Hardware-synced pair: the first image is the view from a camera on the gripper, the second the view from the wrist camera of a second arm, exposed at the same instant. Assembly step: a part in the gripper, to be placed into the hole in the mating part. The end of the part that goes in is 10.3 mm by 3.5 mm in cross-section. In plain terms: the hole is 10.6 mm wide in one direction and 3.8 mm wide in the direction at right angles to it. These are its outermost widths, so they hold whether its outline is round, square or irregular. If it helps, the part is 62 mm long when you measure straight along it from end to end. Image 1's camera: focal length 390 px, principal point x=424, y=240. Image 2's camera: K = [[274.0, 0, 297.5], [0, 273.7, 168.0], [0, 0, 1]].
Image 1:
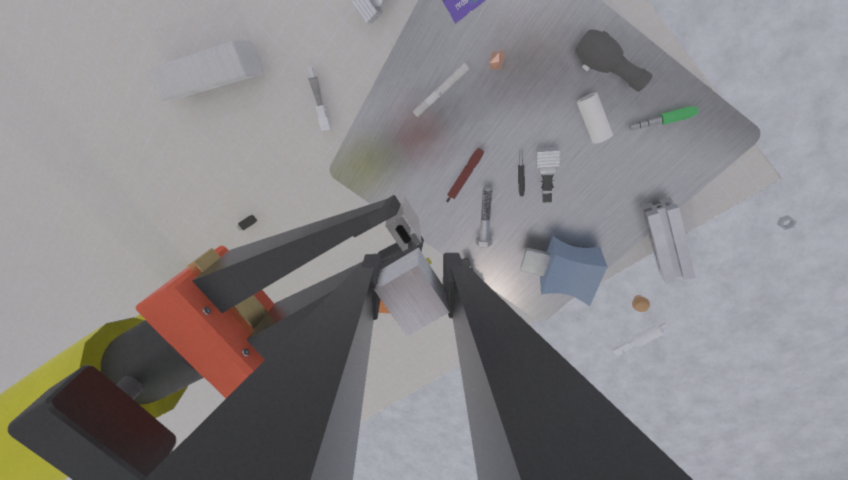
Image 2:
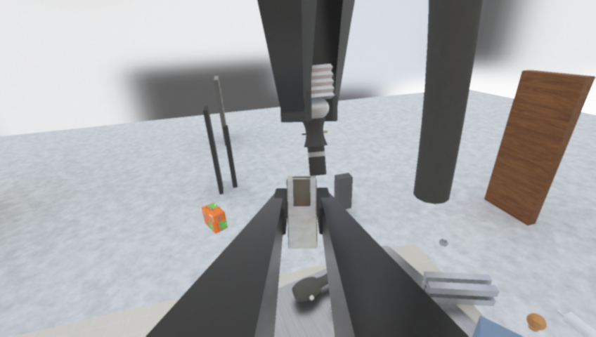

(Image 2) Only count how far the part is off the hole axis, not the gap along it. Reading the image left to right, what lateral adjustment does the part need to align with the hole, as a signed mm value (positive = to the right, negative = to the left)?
-10.1 mm

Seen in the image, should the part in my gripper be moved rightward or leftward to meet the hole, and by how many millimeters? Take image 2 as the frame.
Leftward, 10.1 mm

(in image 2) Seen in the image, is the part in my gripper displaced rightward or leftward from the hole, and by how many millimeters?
Rightward, 10.1 mm

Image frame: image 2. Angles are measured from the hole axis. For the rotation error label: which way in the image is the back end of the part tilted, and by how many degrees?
Left, 4°

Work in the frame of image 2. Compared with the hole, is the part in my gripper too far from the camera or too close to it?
It's too far from the camera.

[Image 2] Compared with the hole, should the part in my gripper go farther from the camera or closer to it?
It should go closer to the camera.
